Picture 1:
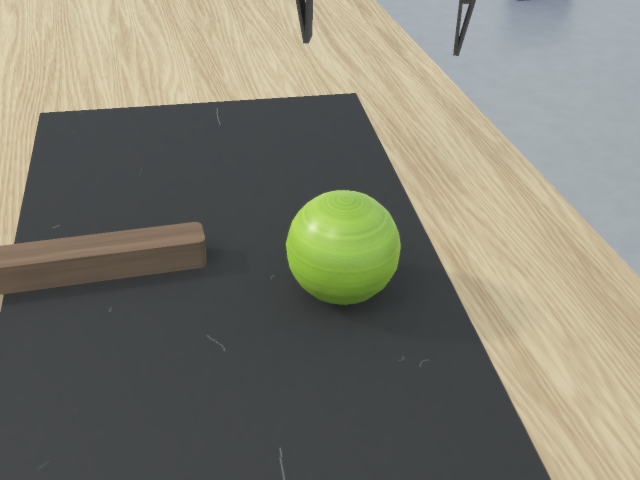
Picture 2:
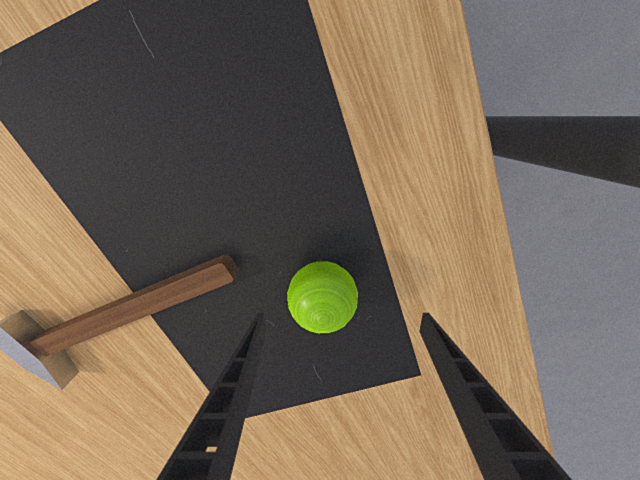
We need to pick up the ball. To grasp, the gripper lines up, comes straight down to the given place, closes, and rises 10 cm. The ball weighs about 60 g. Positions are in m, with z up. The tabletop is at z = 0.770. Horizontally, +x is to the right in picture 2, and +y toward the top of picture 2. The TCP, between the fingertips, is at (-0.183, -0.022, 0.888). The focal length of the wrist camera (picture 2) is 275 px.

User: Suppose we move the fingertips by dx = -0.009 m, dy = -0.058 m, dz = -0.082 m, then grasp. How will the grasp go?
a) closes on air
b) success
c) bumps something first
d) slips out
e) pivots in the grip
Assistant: b

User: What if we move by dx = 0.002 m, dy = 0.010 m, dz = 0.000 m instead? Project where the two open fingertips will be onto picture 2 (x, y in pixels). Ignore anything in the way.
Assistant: (267, 303) and (428, 303)

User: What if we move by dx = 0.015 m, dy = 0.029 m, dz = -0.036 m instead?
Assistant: (301, 232) and (435, 232)

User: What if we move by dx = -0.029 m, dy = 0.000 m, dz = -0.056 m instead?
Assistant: (236, 262) and (347, 262)

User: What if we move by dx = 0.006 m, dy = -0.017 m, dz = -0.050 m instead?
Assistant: (291, 289) and (400, 289)

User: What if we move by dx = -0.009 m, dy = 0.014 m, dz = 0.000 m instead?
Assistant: (241, 296) and (404, 295)

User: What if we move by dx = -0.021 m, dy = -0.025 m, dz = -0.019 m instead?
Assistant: (238, 334) and (365, 333)

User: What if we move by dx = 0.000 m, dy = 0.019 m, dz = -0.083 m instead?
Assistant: (284, 220) and (385, 220)

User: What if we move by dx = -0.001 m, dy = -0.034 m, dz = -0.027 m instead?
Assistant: (276, 335) and (396, 335)
